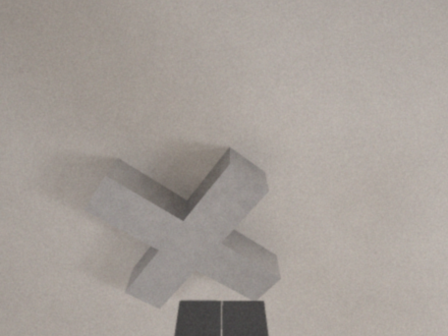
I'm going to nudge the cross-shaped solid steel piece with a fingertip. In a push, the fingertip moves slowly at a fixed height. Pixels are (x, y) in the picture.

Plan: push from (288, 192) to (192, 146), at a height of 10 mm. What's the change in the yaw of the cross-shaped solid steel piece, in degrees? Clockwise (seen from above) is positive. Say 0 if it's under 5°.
-41
